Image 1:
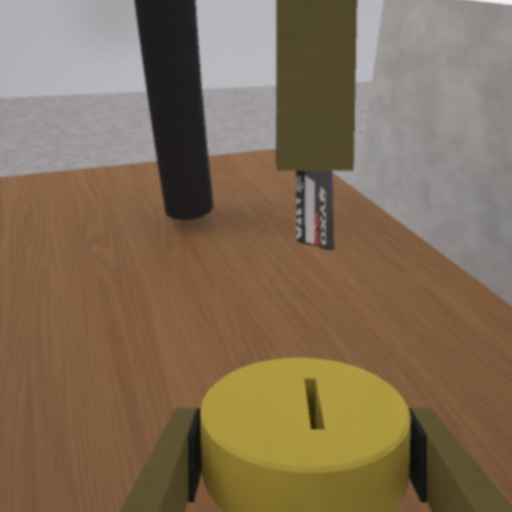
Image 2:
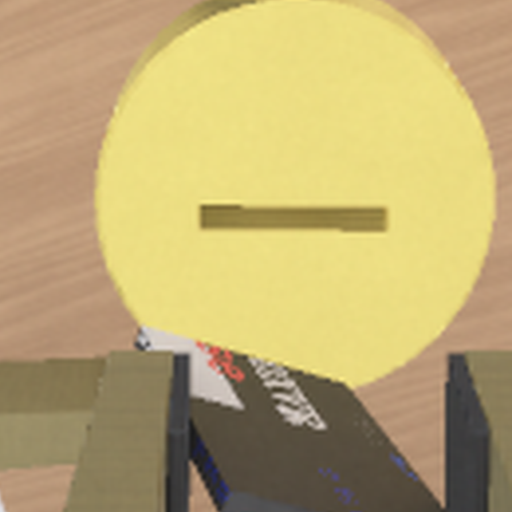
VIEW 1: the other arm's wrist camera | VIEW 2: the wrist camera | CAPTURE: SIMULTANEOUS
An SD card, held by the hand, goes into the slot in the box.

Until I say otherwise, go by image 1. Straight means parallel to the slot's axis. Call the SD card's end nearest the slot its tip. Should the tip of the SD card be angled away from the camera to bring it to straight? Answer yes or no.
yes
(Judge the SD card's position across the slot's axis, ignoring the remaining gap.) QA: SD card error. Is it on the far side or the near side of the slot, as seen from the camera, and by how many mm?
Near side, 7.0 mm
